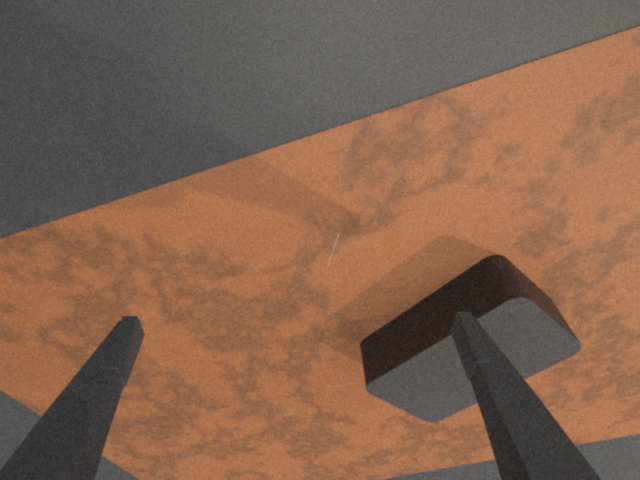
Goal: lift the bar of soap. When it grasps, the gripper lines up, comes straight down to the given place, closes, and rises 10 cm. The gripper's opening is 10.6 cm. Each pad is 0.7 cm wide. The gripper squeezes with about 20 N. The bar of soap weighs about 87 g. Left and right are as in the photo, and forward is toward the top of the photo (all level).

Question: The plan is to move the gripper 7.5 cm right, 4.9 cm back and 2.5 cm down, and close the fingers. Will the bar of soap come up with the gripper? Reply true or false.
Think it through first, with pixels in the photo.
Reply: Open fingertips: (350, 346) and (572, 342)
Their height above the table: 1.0 cm
Way in: clear.
The fingers overlap it by 1.4 cm from their tips.
Width at the pads: 7.7 cm
Once gripped, the pads press on it about 25° from head-on.
Weight: about 87 g
Center of mass: (461, 346), 0.1 cm horizontally from the middle of where it's gripped
The pads can hold that.
Answer: true

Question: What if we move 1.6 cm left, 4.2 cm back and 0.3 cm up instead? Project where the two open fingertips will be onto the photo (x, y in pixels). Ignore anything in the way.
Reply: (128, 402) and (395, 396)

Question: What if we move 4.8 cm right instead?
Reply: (286, 320) and (589, 316)
